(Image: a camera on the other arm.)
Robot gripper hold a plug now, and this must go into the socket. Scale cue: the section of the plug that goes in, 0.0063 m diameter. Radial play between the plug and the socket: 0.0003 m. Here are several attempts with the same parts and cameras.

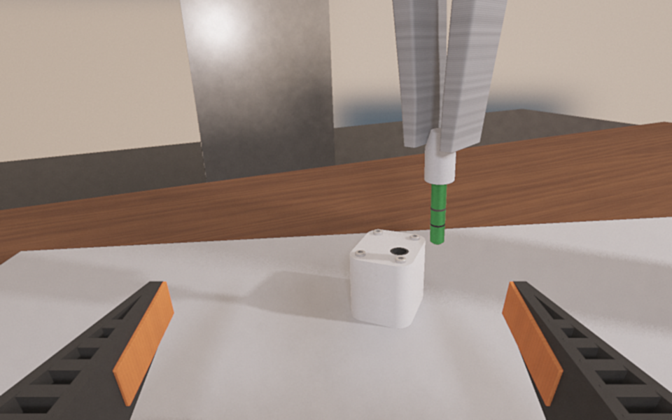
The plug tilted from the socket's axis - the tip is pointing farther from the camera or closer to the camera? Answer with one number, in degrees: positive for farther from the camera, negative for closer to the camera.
5

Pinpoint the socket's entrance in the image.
x=399, y=251

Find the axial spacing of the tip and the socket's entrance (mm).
9.5 mm

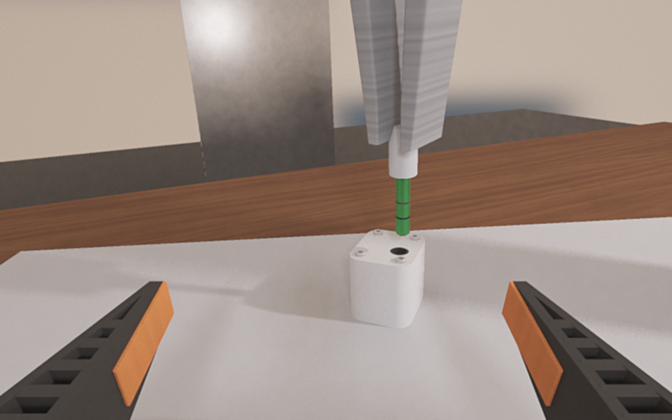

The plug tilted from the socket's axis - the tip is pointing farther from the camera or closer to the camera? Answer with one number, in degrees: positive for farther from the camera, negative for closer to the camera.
6

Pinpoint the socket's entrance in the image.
x=399, y=251

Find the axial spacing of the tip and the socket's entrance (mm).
10.1 mm
